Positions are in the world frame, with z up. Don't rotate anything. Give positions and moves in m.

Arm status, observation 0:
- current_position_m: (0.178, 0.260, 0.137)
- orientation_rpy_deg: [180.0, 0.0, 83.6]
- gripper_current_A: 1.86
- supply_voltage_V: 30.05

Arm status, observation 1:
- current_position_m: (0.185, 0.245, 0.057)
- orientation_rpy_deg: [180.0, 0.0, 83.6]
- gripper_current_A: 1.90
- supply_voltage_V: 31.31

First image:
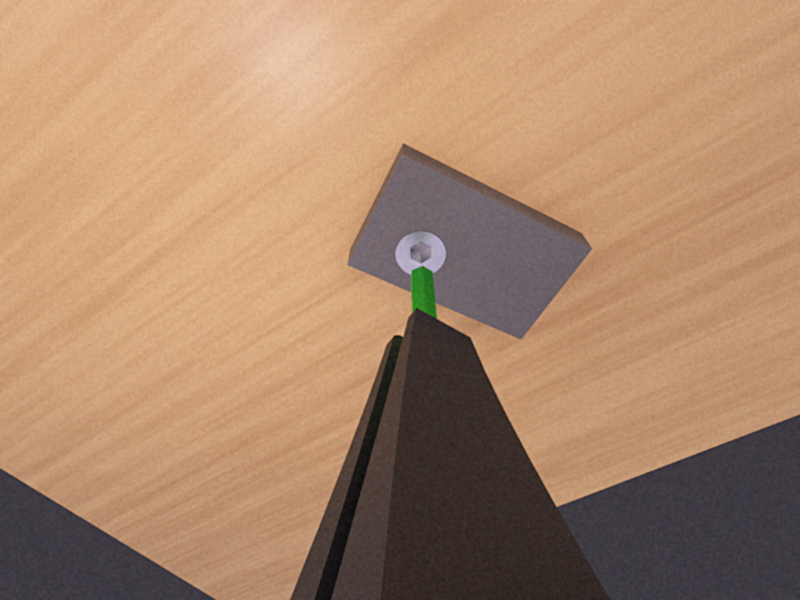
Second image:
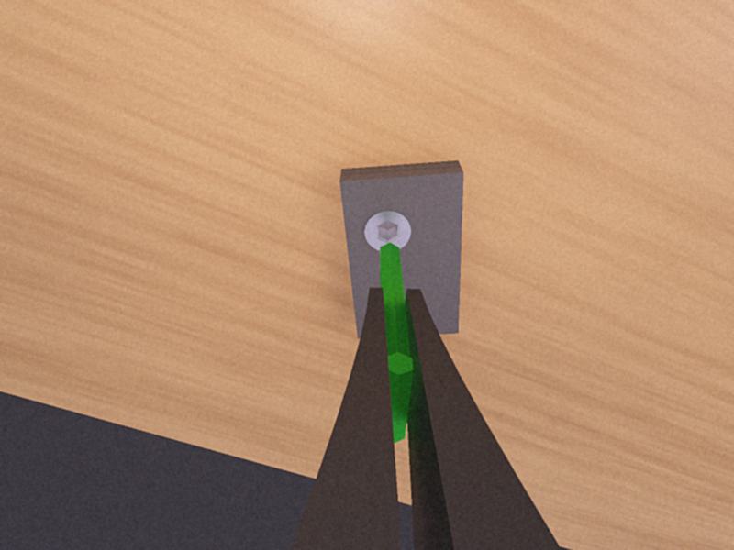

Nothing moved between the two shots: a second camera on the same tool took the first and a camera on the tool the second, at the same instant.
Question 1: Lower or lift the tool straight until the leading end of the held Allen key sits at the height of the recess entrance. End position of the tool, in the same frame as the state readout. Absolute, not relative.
(0.185, 0.245, 0.043)
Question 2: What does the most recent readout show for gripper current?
1.90 A
